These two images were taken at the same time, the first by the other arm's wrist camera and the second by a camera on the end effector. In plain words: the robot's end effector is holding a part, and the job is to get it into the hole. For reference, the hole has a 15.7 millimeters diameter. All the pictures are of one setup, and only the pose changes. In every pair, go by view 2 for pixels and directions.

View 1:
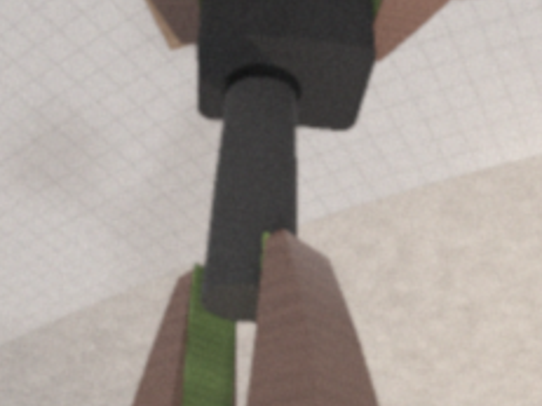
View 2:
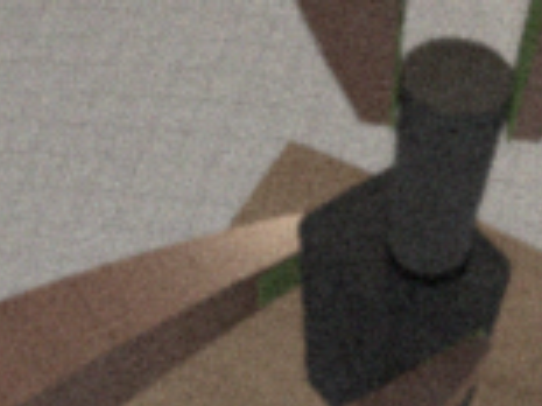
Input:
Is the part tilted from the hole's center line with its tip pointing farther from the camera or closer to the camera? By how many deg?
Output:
0°
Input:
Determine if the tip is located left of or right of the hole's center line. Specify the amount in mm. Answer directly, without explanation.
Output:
0 mm
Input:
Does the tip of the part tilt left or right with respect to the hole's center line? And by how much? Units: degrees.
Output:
0°

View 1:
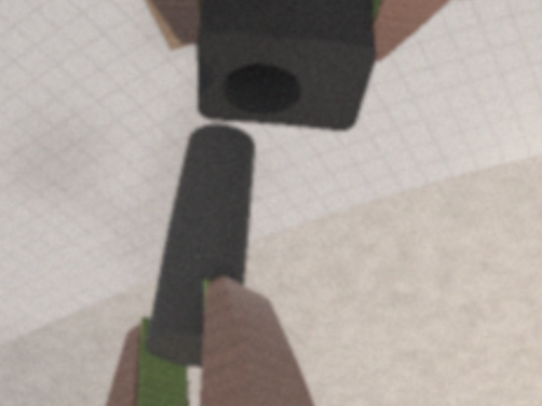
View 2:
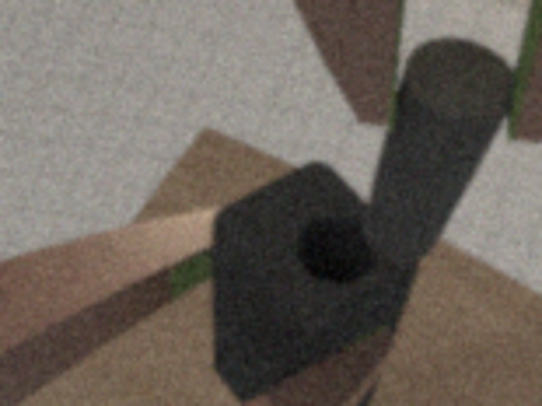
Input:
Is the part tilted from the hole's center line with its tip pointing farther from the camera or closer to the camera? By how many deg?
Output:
2° farther
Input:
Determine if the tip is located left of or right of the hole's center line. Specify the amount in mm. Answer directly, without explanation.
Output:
10 mm right
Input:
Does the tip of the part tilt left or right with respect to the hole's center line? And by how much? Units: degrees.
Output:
2° left
